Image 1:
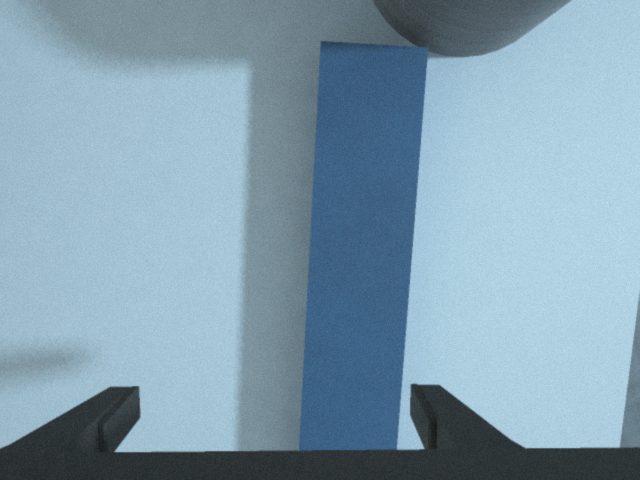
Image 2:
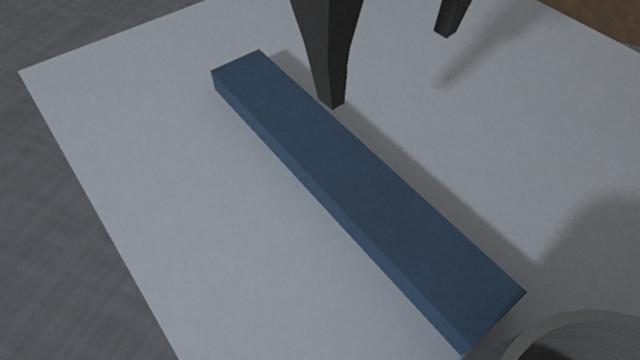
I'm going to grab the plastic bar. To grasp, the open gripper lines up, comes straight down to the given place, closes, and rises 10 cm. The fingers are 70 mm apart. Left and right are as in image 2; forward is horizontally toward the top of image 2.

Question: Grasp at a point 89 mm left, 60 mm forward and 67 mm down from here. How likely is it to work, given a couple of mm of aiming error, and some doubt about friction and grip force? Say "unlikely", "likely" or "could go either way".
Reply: likely
